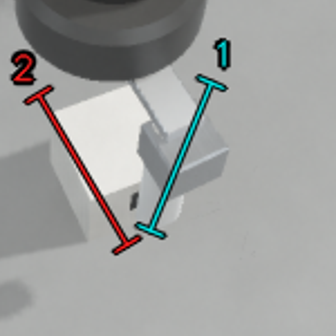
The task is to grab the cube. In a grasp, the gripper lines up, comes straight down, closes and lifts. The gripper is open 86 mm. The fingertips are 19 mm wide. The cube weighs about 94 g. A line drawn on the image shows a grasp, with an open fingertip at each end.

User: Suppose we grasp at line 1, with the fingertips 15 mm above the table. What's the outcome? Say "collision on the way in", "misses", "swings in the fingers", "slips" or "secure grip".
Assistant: slips
